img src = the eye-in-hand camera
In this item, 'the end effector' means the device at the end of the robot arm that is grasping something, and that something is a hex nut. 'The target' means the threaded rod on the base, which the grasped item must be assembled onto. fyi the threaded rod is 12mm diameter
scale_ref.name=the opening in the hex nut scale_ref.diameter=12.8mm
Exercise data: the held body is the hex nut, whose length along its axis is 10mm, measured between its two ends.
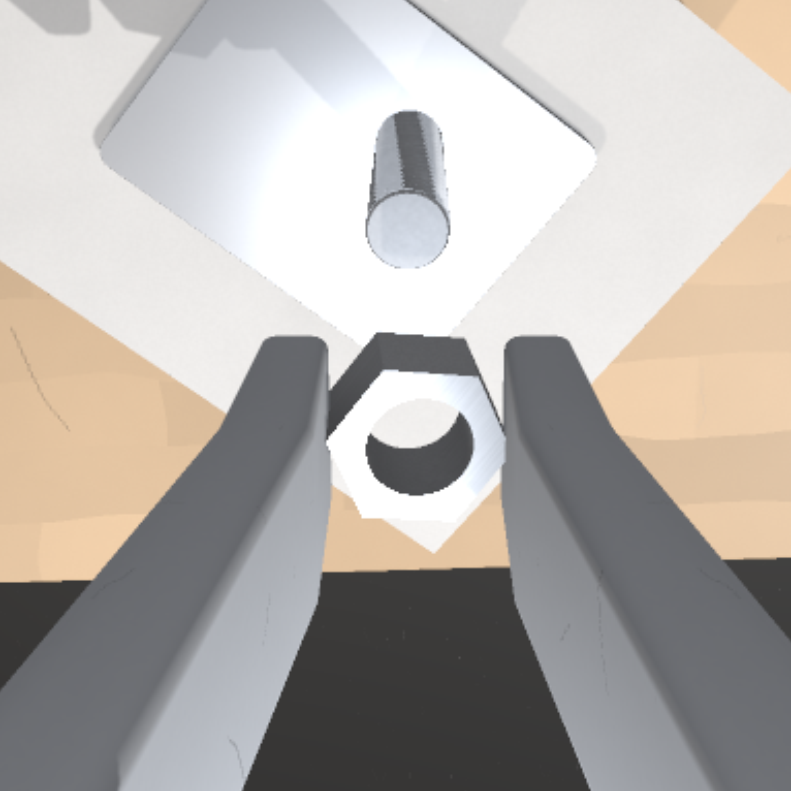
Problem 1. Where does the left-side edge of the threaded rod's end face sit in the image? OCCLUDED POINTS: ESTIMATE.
(365, 230)

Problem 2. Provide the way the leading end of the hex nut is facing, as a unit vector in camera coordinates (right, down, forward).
[-0.11, -0.25, 0.96]

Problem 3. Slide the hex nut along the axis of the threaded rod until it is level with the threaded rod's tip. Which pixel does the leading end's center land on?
(411, 348)

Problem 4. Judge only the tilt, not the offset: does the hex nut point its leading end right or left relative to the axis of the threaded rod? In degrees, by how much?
left, 6.4 degrees

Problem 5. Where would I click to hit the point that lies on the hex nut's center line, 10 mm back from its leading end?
(419, 446)

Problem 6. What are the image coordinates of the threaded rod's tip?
(407, 231)

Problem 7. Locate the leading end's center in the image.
(410, 403)

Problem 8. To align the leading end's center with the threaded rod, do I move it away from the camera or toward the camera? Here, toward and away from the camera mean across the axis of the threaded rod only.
toward

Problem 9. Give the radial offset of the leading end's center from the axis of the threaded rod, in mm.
17 mm
